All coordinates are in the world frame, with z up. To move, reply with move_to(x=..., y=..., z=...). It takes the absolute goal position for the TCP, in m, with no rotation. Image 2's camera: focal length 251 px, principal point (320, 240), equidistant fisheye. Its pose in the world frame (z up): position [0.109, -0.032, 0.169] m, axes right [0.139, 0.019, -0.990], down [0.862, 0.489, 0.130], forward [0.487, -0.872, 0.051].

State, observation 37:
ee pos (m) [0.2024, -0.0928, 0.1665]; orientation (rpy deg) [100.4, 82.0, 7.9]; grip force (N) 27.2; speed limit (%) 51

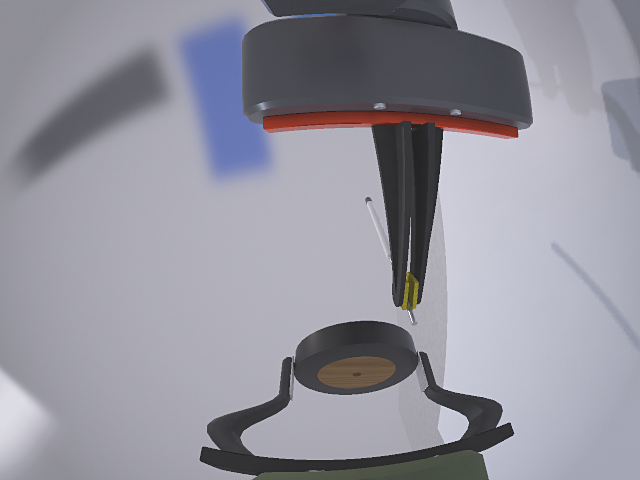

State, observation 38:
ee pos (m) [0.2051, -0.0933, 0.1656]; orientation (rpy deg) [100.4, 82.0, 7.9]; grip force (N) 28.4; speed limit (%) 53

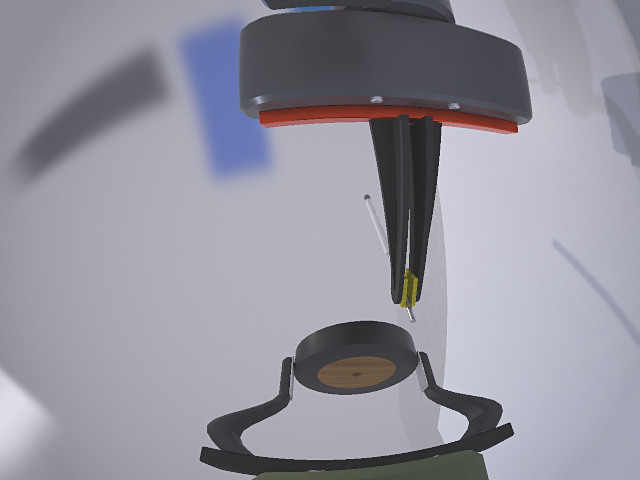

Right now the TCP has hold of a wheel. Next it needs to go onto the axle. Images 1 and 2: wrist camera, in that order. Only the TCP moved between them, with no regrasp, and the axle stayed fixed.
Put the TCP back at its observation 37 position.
move_to(x=0.2024, y=-0.0928, z=0.1665)
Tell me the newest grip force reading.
28.4 N
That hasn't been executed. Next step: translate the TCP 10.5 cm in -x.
move_to(x=0.1001, y=-0.0933, z=0.1656)
